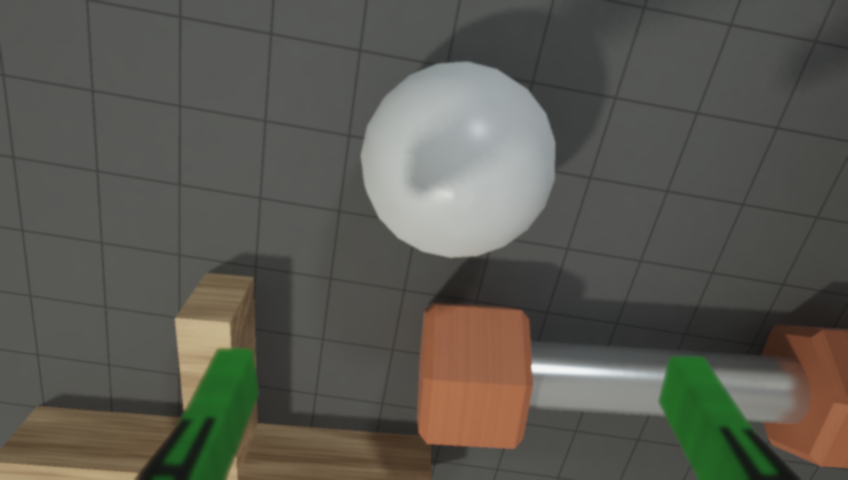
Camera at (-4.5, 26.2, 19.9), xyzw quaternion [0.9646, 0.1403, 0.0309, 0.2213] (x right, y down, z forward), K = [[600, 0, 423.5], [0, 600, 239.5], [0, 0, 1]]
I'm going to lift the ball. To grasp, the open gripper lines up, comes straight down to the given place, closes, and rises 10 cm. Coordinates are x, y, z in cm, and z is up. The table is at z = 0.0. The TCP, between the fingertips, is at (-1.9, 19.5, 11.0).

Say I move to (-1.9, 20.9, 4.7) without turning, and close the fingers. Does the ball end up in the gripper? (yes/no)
no

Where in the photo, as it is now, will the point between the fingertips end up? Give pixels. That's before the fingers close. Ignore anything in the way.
(465, 188)

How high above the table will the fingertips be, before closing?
4.7 cm

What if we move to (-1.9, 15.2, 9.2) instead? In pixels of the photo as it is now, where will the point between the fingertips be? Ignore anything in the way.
(401, 466)
